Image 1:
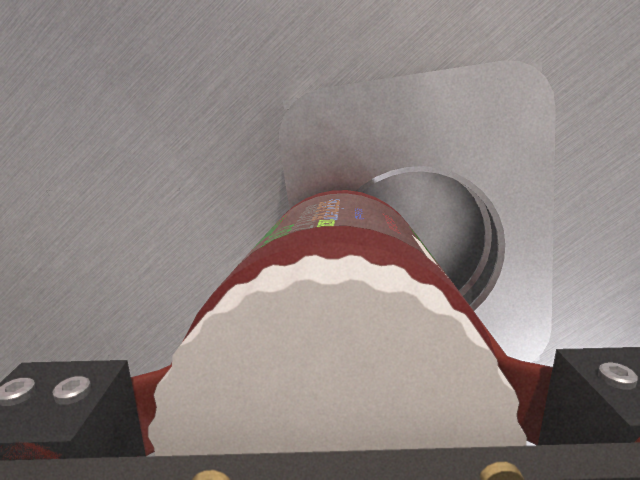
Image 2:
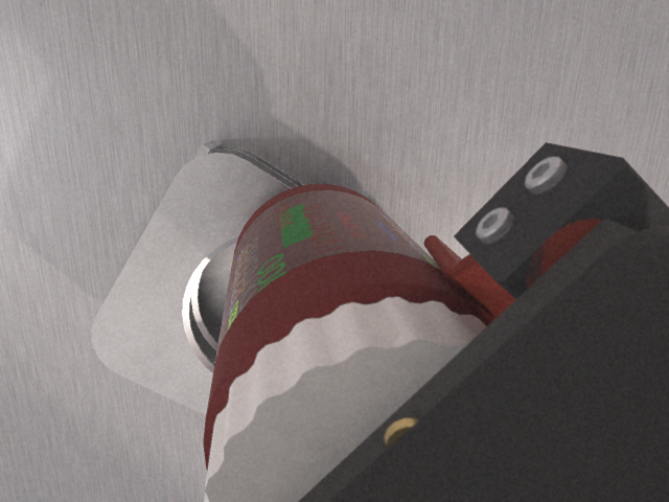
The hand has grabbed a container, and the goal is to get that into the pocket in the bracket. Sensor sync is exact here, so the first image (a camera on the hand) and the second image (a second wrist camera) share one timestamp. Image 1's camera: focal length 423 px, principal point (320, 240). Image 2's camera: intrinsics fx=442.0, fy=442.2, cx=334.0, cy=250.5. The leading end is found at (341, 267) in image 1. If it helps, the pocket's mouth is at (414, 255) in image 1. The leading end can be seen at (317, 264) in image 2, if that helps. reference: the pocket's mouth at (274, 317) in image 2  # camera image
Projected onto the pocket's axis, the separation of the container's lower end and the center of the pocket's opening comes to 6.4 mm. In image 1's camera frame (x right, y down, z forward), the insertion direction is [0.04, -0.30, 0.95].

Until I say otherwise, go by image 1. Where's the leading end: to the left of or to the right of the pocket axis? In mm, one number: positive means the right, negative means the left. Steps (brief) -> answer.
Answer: Leading end at (341, 267), pocket at (414, 255)
Gap along the axis ≈ 6.4 mm
Pushed straight in, it lands at (341, 261)
Its miss has a component of 72.1 px to the left
Scale that way ≈ 2.68 px/mm
Offset = 72.1 / 2.68 = 26.9 mm
Answer: -26.9

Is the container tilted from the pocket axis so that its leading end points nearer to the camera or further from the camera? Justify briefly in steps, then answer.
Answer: Leading end at (341, 267)
50 mm back along its center line: (338, 324)
If it were straight, that would be at (342, 338)
The difference has a component of 14.2 px nearer to the camera
At about 3.61 px/mm, that's 14.2 / 3.61 = 3.9 mm
Its tail end leans asin(3.9 / 50) = 4° that way, so its leading end points further from the camera
Answer: further

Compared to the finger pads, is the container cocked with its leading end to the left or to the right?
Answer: right

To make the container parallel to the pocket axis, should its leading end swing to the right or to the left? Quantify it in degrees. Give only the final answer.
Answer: 0°
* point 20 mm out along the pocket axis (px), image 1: (424, 275)
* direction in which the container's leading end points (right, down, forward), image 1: [0.06, -0.22, 0.97]
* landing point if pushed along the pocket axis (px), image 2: (317, 258)

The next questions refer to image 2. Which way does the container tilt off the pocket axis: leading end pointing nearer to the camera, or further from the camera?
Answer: nearer

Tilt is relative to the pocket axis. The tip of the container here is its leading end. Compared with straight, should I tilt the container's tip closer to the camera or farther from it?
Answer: Farther from the camera.
